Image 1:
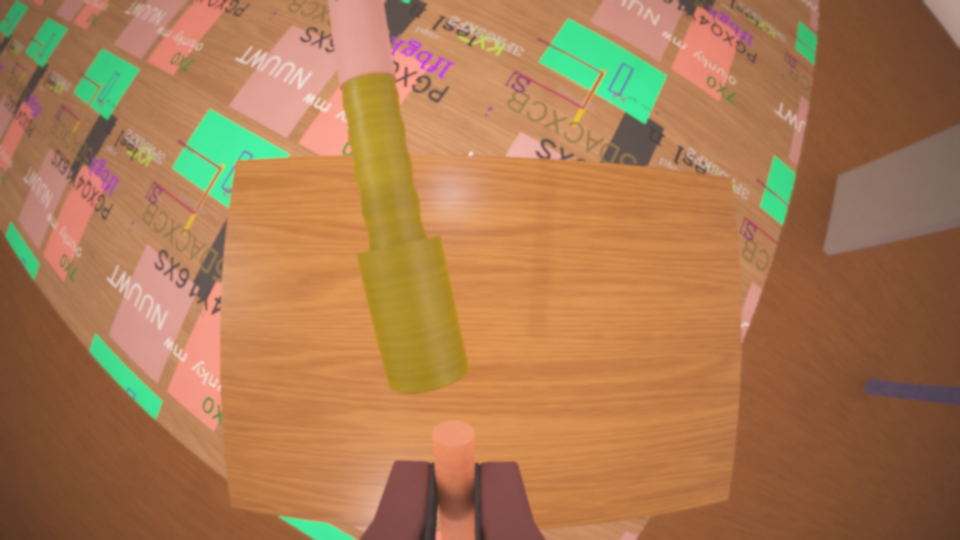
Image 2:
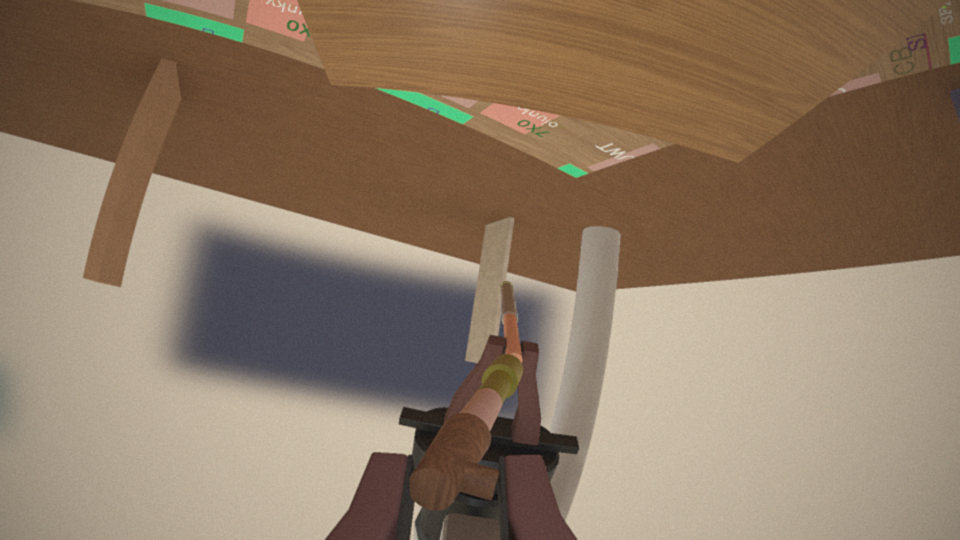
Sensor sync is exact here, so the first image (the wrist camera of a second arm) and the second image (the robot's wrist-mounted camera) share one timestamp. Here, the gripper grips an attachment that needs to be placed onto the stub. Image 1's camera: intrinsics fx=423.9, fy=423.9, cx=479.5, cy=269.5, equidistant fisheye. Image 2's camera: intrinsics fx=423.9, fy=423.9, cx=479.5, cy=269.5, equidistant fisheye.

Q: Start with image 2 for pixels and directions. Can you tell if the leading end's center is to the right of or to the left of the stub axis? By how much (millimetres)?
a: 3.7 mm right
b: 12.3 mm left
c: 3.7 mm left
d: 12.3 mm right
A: c

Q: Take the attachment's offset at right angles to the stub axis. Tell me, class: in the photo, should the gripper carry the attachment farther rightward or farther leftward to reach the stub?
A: It should carry it farther rightward.

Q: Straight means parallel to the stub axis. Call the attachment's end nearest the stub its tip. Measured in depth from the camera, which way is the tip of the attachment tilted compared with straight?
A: Away from the camera

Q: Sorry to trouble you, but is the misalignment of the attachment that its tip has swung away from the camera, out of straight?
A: Yes

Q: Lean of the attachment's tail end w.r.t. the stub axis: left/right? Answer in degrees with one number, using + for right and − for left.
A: -8

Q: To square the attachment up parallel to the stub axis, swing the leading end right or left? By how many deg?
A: left, 8°

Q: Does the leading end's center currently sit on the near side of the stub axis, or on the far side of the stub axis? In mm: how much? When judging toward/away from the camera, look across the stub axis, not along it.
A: near side, 1.6 mm
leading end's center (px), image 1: (429, 377)
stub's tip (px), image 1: (453, 433)
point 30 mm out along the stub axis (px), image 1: (448, 288)
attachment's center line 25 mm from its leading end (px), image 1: (397, 240)
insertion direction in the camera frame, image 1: [0.00, 0.95, 0.30]
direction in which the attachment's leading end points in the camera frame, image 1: [0.20, 0.97, 0.11]
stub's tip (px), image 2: (514, 360)
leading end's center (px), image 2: (507, 369)
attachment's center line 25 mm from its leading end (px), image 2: (499, 382)
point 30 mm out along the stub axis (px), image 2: (517, 389)
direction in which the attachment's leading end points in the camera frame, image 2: [0.19, 0.02, 0.98]
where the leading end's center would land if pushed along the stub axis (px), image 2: (506, 358)
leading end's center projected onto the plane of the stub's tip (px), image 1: (433, 431)
